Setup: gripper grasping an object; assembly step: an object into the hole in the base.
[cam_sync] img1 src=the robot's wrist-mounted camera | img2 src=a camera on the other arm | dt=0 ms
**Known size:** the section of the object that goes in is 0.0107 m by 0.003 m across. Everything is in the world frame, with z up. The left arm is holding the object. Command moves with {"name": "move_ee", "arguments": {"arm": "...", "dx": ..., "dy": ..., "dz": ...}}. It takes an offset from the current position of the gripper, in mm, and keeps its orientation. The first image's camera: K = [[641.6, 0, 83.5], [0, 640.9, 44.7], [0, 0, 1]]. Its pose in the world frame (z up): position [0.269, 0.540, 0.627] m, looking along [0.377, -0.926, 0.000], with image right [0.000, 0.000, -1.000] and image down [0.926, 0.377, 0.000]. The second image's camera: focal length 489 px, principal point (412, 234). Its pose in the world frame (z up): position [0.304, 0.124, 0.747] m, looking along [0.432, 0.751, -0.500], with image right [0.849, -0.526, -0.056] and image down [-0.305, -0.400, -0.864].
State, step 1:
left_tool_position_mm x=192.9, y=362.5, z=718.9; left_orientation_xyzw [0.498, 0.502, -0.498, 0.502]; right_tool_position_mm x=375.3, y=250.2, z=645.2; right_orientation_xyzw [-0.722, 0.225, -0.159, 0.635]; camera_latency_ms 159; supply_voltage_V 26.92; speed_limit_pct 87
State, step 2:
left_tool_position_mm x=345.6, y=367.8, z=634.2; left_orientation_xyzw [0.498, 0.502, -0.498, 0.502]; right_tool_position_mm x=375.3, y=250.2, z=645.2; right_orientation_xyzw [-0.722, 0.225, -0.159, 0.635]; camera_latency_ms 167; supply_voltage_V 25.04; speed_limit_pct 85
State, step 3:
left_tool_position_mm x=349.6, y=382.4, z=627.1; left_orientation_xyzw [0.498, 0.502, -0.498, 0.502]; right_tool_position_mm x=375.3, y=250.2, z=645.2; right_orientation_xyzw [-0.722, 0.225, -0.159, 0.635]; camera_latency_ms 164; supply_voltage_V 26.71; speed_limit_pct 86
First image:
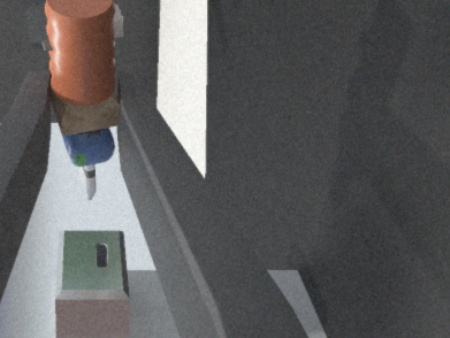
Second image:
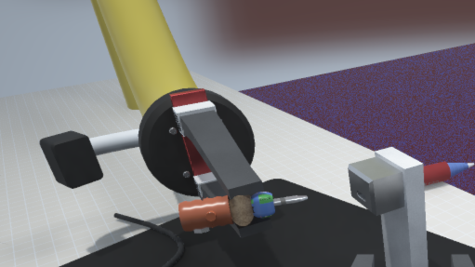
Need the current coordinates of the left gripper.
x=349.6, y=382.4, z=627.1
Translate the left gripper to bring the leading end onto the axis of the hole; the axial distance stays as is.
{"name": "move_ee", "arguments": {"arm": "left", "dx": 0.0, "dy": -9.1, "dz": -4.6}}
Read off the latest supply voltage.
26.71 V
